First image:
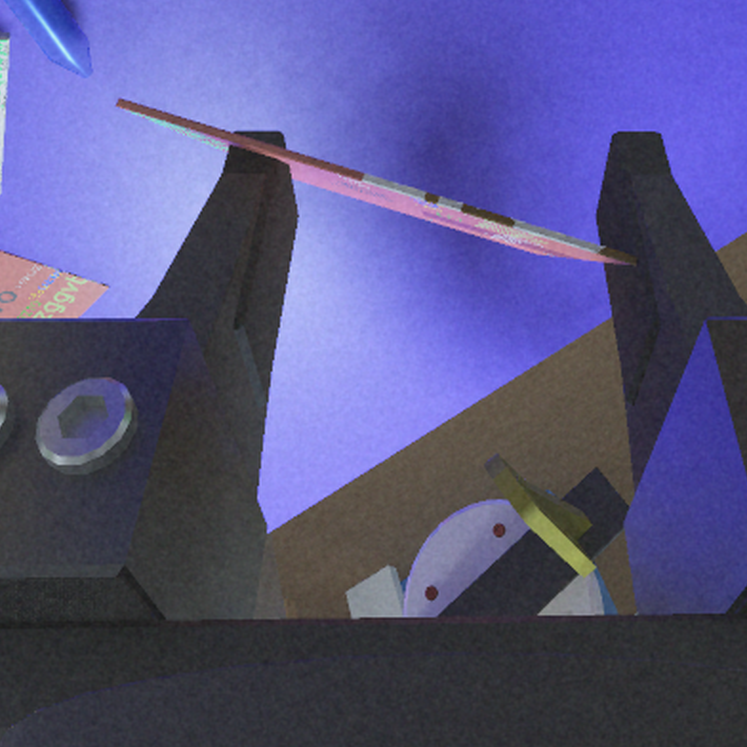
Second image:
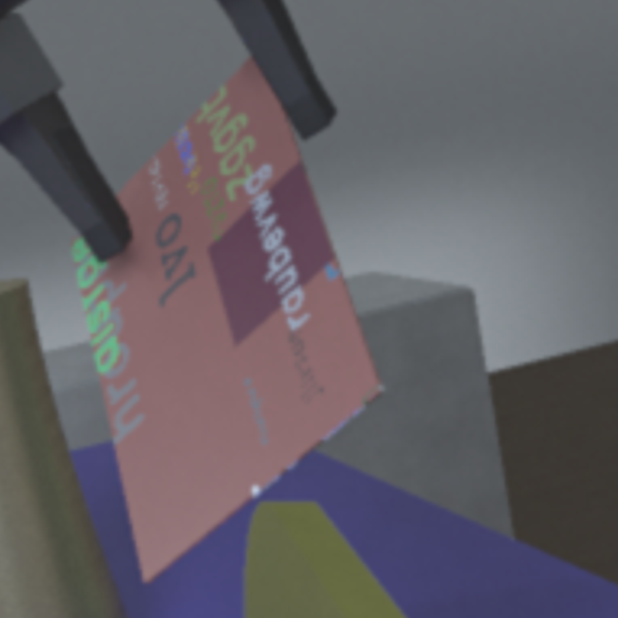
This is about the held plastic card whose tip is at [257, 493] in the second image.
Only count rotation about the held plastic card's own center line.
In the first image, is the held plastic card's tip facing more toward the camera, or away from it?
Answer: away

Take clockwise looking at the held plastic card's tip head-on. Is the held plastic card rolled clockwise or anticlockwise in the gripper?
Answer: anticlockwise

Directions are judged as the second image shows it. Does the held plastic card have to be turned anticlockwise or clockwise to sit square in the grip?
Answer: clockwise
